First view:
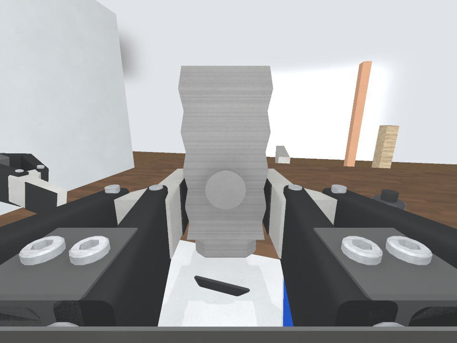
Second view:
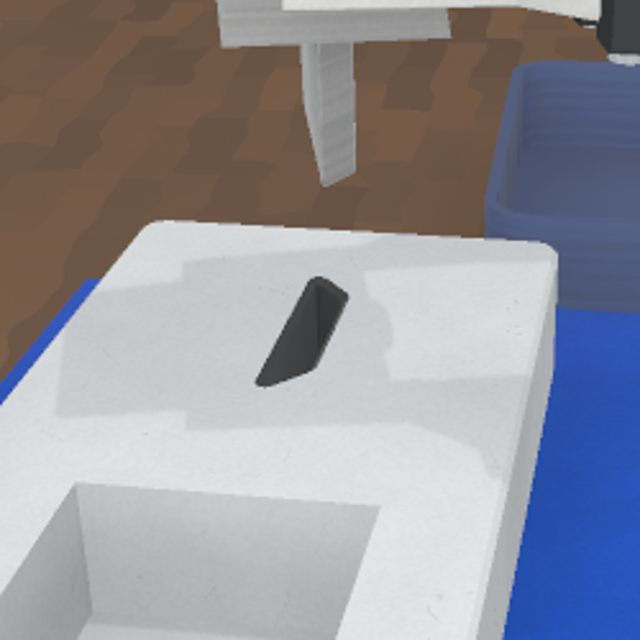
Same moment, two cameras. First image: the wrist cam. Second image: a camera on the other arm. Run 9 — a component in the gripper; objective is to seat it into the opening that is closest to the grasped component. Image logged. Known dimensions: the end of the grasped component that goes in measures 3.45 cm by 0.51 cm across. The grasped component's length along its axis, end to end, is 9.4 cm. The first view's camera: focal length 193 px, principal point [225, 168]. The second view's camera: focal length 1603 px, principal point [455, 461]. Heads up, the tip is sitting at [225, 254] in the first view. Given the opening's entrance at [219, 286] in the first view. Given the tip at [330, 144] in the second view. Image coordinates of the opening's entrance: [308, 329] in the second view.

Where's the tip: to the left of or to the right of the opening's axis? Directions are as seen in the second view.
right

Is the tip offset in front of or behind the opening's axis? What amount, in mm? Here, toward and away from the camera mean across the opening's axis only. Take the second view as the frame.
behind, 4 mm

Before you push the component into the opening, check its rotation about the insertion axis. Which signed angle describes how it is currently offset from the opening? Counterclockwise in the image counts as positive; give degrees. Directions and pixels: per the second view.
+16.8°

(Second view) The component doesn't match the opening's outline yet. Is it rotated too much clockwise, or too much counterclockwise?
It's rotated too much counterclockwise.
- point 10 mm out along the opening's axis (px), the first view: [219, 273]
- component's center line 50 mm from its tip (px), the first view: [225, 169]
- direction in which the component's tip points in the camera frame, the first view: [0.00, 0.97, 0.25]
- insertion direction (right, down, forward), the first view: [0.00, 0.97, 0.25]
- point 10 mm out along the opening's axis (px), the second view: [305, 265]
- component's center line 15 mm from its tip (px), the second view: [326, 37]
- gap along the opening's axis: 27 mm
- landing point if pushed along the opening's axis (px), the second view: [336, 316]
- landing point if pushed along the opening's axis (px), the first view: [225, 292]

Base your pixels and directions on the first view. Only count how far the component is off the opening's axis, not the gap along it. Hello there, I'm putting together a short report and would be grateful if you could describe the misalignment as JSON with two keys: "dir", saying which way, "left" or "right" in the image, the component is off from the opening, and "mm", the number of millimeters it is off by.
{"dir": "right", "mm": 4}

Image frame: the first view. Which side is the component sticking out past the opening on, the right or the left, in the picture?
right
